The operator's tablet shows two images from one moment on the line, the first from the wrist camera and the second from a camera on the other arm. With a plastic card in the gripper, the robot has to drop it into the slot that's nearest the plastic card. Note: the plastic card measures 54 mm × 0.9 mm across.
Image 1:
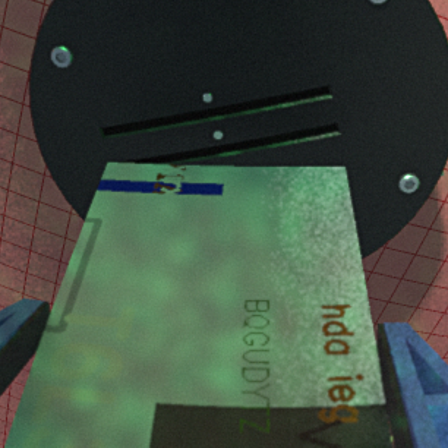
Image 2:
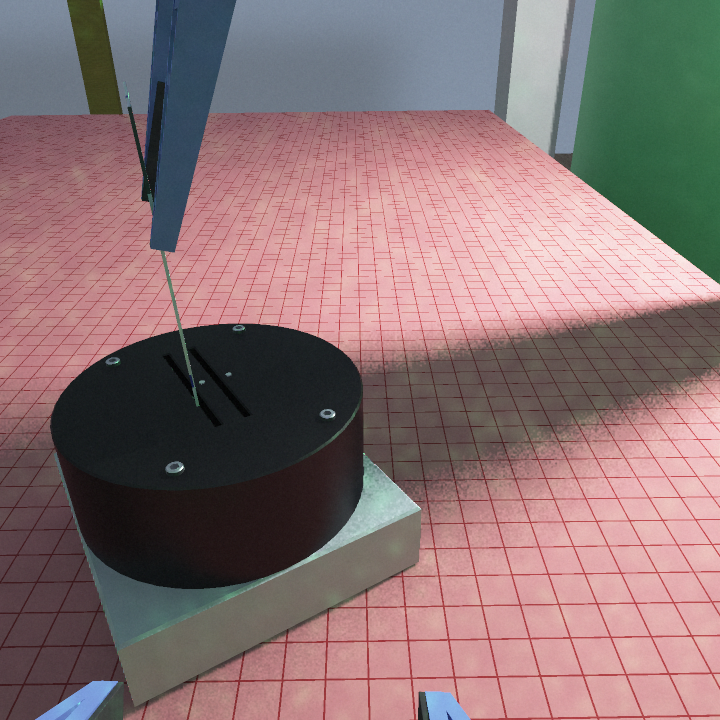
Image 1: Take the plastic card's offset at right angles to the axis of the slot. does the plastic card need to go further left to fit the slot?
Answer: yes
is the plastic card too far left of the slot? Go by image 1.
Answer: no
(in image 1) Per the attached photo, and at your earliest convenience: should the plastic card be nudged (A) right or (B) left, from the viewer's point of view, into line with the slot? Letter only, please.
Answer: B
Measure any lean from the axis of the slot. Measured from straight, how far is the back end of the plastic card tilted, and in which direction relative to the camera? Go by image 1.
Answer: 3°, away from the camera
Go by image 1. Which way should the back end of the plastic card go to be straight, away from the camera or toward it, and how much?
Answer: Toward the camera, 3 degrees.
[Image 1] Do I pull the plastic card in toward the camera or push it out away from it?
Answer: Push it out away from the camera, 1.0 mm.
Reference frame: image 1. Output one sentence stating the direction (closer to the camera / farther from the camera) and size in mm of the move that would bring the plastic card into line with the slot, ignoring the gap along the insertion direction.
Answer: Move it 1.0 mm farther from the camera.
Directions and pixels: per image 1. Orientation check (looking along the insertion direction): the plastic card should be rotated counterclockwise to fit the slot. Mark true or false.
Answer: True
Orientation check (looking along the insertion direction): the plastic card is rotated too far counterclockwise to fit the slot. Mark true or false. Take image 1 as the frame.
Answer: False
